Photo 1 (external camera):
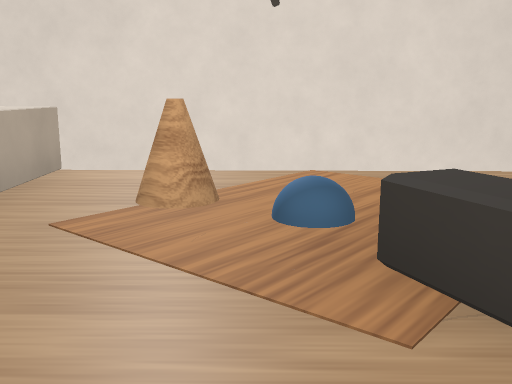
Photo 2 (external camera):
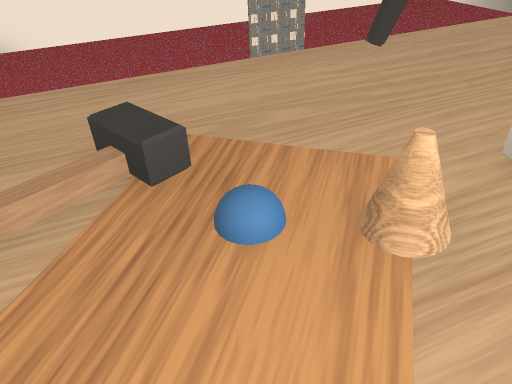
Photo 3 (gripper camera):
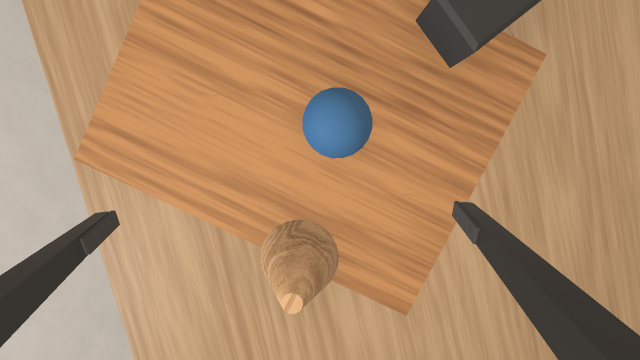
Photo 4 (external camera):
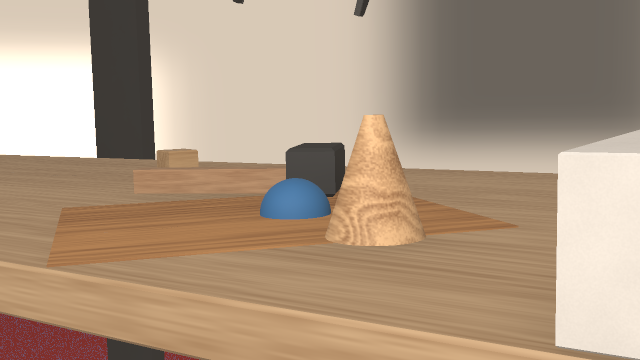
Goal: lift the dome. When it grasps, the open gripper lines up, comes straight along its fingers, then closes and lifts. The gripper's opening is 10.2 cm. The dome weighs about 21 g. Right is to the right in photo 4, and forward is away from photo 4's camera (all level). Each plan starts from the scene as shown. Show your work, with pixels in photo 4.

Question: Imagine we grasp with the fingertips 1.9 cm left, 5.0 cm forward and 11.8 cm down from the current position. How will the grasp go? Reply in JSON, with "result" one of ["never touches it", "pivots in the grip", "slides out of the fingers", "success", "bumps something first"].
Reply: Open fingertips: (226, 191) and (330, 178)
Their height above the table: 2.1 cm
Way in: clear.
The fingers overlap it by 0.5 cm from their tips.
They meet a corner or a slope.
That's too steep for friction to hold.
Answer: {"result": "slides out of the fingers"}

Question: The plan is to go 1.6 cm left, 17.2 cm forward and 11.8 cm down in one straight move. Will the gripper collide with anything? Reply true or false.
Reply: Path of the gripper's tip: (303, 9) to (293, 169)
Height above the table: 13.8 cm to 2.1 cm
After 17.2 cm, a finger hits the mallet at (337, 144).
Answer: true
